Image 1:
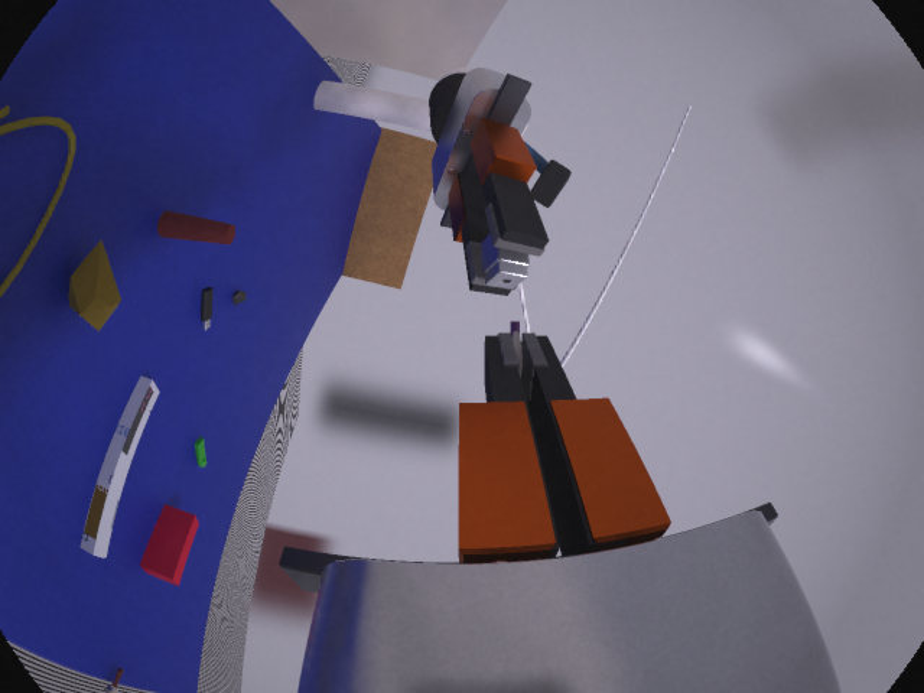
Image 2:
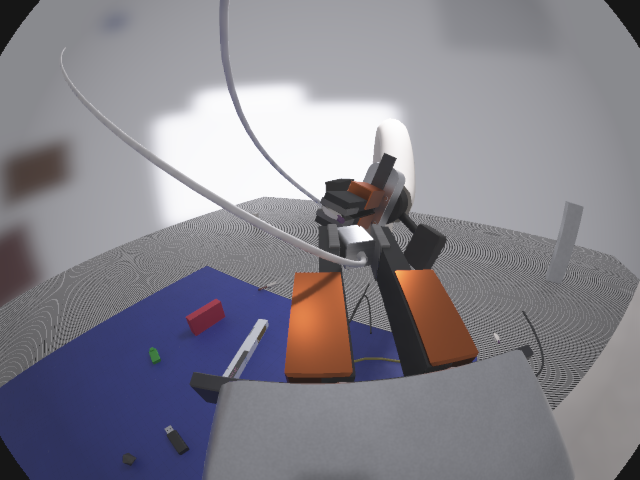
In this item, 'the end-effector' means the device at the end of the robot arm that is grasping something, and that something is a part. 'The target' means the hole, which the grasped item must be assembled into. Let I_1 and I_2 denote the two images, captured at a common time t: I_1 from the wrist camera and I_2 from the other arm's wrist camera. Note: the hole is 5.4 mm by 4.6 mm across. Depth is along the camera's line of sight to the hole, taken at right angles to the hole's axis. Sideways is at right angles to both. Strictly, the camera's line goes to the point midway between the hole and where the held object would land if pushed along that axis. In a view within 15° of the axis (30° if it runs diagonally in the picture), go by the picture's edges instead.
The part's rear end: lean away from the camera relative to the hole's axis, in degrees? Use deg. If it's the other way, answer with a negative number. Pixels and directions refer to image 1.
11

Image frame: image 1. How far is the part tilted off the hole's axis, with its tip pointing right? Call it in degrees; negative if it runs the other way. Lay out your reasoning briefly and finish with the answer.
Tip at (514, 321)
10 mm back along its center line: (515, 343)
If it were straight, that would be at (515, 342)
The difference has a component of 0.8 px left
At about 2.19 px/mm, that's 0.8 / 2.19 = 0.4 mm
Its rear end leans asin(0.4 / 10) = 2° that way, so its tip points right
So: 2

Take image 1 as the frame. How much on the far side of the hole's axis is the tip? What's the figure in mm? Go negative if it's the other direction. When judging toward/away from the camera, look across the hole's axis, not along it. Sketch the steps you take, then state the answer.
Image 1: tip at (514, 321), hole at (506, 281)
Image 2: tip at (342, 221), hole at (345, 236)
Let g be the gap along the axis, d the offset away from image 1's camera, and s the offset to the right in image 1
s ≈ 3.1 mm
In image 1 it looks 18.6 mm out along the axis: 0.92 g + 0.4 d = 18.6
In image 2 it looks 10.7 mm out along the axis: 0.6 g + 0.72 d + 0.34 s = 10.7
Solving: g = 22.6 mm, d = -5.4 mm
So: -5.4

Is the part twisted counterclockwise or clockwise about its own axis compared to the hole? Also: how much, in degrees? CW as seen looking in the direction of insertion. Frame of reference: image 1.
Hard to tell from this view: somewhere between 4° counterclockwise and 46° counterclockwise. A closer look or another angle would help.

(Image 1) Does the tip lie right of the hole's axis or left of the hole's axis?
right

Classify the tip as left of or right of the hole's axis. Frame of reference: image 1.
right

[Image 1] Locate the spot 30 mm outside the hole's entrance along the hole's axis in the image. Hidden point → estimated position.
(509, 339)

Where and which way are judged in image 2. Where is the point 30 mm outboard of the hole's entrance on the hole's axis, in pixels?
(331, 218)

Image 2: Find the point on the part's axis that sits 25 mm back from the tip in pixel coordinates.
(327, 208)

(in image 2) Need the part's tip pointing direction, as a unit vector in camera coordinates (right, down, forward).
[0.46, 0.52, -0.72]

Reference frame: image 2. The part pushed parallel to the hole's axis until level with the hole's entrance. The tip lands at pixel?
(354, 235)

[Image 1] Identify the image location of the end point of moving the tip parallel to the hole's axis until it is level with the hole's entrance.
(512, 276)

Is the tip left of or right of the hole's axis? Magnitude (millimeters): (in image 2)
right, 5.1 mm
